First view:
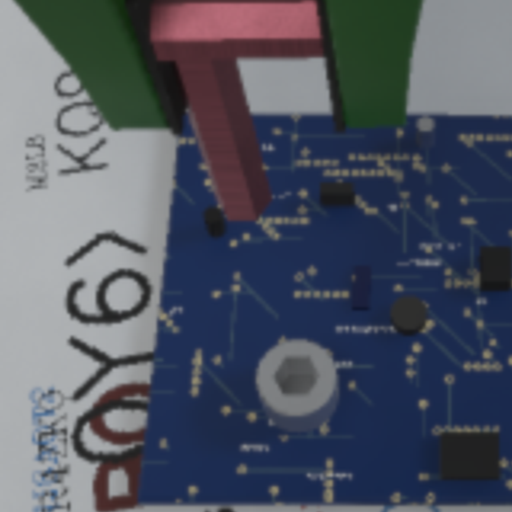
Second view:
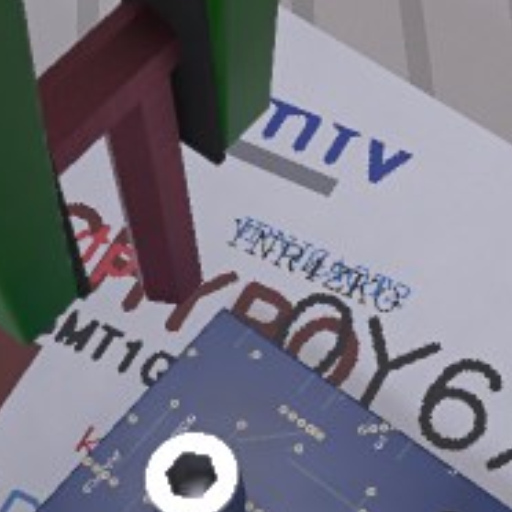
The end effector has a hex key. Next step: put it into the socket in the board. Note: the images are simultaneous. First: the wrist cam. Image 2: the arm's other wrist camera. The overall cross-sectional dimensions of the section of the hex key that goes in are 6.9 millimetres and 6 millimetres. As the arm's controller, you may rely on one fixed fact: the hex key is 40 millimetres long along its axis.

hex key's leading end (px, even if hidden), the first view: (245, 201)
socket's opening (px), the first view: (296, 376)
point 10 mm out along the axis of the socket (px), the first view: (292, 353)
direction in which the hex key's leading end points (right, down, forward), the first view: [0.02, 0.53, 0.85]
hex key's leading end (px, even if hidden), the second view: (170, 279)
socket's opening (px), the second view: (191, 475)
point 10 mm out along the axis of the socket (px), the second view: (181, 446)
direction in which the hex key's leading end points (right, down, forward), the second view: [0.02, 0.53, 0.85]
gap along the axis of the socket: 53.9 mm
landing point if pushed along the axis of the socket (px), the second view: (226, 474)
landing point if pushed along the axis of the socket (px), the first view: (279, 354)

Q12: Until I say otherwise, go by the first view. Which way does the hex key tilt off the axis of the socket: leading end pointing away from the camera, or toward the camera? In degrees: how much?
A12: 1° toward

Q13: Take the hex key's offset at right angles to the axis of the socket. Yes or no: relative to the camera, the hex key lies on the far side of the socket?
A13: Yes

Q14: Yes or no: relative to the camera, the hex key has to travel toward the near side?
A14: Yes

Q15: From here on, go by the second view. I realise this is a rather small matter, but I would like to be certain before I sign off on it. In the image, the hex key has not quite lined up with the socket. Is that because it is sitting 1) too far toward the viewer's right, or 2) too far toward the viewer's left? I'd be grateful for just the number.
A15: 1

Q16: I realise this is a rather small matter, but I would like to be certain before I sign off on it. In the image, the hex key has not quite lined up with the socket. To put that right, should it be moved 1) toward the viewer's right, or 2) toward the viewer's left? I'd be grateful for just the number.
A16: 2
